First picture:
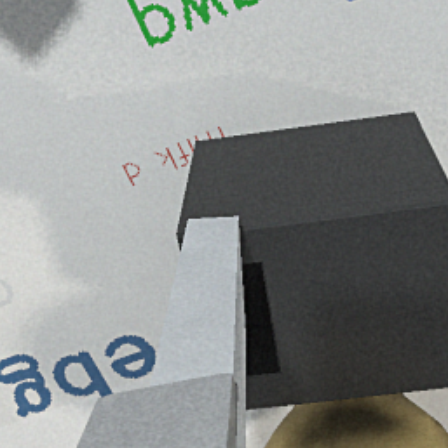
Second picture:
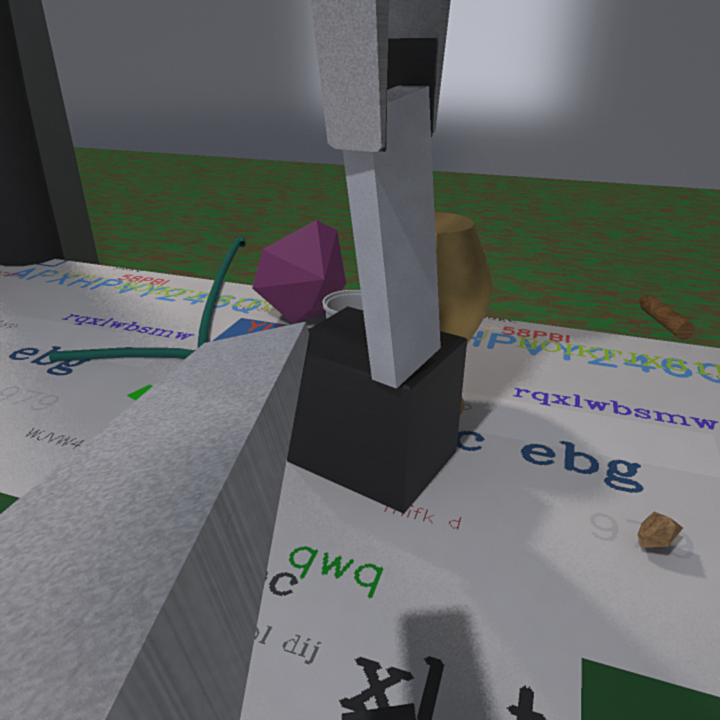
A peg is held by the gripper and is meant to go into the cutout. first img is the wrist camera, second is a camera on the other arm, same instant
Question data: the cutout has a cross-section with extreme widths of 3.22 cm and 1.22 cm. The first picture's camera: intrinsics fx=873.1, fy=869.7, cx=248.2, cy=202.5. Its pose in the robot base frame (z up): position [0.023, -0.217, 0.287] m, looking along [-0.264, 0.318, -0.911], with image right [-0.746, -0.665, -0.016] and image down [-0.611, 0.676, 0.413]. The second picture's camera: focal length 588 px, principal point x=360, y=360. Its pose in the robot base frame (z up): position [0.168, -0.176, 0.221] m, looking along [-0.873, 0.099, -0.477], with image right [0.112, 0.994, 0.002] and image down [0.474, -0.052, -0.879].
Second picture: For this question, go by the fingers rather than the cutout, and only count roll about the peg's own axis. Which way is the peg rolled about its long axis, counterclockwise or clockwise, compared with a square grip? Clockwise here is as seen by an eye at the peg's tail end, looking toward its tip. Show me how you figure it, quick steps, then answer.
Across its tip, its midline runs from x=395, y=359 to x=419, y=367
Square in the fingers, that would run from x=394, y=360 to x=420, y=365
So it's rolled about 10° clockwise
Final answer: clockwise
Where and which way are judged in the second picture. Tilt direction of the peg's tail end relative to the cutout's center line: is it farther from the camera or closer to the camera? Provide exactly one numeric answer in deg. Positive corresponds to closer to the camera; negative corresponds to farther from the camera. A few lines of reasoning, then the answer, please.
Tip at x=407, y=363
50 mm back along its center line: x=397, y=248
If it were straight, that would be at x=412, y=242
The difference has a component of 4.9 px closer to the camera
At about 0.85 px/mm, that's 4.9 / 0.85 = 5.8 mm
Its tail end leans asin(5.8 / 50) = 7° that way, so its tip points farther from the camera
Final answer: 7
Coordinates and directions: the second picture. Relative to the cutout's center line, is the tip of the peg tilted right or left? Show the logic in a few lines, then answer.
Tip at x=407, y=363
50 mm back along its center line: x=397, y=248
If it were straight, that would be at x=412, y=242
The difference has a component of 14.7 px left
At about 2.78 px/mm, that's 14.7 / 2.78 = 5.3 mm
Its tail end leans asin(5.3 / 50) = 6° that way, so its tip points right
Final answer: right
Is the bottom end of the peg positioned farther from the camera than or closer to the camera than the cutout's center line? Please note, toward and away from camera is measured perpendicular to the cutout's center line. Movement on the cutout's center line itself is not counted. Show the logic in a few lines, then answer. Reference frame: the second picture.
The second picture: tip at x=407, y=363, cutout at x=414, y=353
The first picture: tip at x=217, y=281, cutout at x=246, y=323
Let g be the gap along the axis, d the offset away from the second picture's camera, and s the offset to the right in the second picture
s ≈ -2.6 mm
In the second picture it looks -4.2 mm out along the axis: 0.89 g + 0.46 d = -4.2
In the first picture it looks -7.1 mm across the axis (right is positive): 0.62 d - 0.79 s = -7.1
Solving: g = 2.9 mm, d = -14.8 mm
Final answer: closer
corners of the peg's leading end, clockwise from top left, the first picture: x=188, y=219, x=238, y=216, x=246, y=341, x=197, y=343
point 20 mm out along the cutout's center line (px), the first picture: x=244, y=370
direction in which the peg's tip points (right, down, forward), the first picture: [0.00, -0.27, 0.96]
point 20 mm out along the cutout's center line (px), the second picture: x=416, y=310
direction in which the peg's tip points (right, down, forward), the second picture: [0.11, 0.82, 0.56]
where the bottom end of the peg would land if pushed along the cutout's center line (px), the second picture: x=406, y=369
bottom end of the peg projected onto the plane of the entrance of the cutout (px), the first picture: x=218, y=275
